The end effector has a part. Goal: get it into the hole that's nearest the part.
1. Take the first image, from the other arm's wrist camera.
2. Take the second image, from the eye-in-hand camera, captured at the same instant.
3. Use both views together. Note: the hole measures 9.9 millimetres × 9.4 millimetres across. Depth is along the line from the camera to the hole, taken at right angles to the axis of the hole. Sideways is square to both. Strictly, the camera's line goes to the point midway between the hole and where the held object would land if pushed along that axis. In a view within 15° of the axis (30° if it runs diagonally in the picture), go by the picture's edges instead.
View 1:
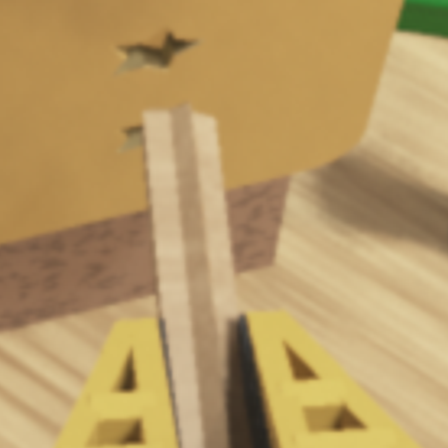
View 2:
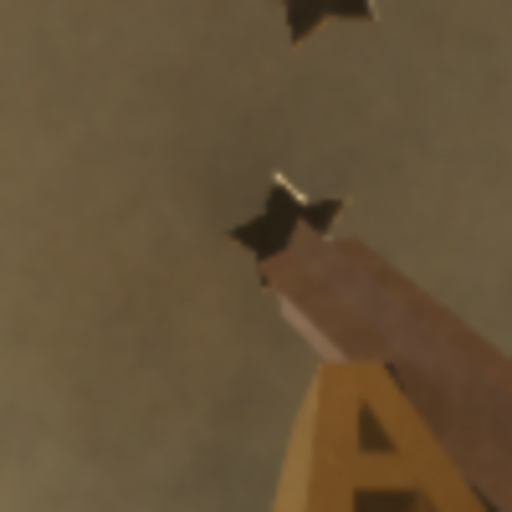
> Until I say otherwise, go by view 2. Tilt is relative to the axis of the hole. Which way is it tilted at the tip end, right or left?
left
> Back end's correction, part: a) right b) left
b
